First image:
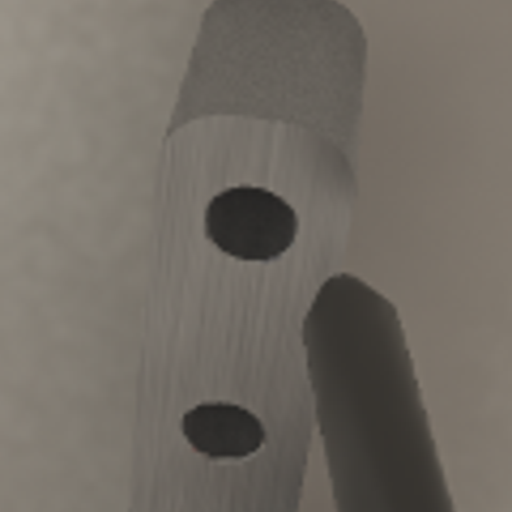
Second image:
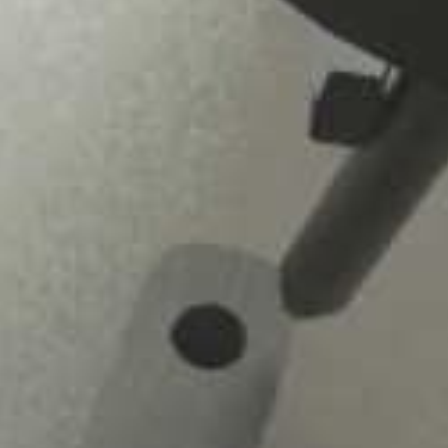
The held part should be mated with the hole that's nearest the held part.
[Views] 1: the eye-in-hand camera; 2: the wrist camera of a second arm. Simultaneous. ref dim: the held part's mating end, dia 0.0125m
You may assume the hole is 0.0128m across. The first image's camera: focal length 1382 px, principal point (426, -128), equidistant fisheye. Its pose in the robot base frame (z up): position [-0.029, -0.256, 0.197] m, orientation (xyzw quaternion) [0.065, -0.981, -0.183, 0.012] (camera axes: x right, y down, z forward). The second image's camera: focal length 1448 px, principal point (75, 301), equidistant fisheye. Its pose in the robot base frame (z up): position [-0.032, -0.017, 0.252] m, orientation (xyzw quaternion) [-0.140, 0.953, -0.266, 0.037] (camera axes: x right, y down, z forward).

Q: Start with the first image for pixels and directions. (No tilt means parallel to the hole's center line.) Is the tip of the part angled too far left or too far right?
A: Too far left

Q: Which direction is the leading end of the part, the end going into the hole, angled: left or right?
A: left

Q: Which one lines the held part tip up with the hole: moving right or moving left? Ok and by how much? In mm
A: Left, 13.5 mm

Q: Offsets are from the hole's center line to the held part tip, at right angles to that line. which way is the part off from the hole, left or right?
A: right
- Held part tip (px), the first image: (342, 292)
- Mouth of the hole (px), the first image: (250, 226)
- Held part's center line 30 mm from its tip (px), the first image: (380, 452)
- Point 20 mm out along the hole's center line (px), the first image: (233, 316)
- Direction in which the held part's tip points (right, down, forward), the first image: [-0.19, -0.36, 0.91]
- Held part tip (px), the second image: (300, 303)
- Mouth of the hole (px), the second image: (209, 334)
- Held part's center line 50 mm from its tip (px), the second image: (419, 125)
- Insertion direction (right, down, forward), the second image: [0.00, 0.52, 0.86]
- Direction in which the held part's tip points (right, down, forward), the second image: [-0.19, 0.48, 0.86]
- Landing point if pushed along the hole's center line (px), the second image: (288, 346)
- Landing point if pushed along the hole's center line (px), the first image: (347, 229)

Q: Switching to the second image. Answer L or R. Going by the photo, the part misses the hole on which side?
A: R

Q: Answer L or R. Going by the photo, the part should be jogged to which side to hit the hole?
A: L
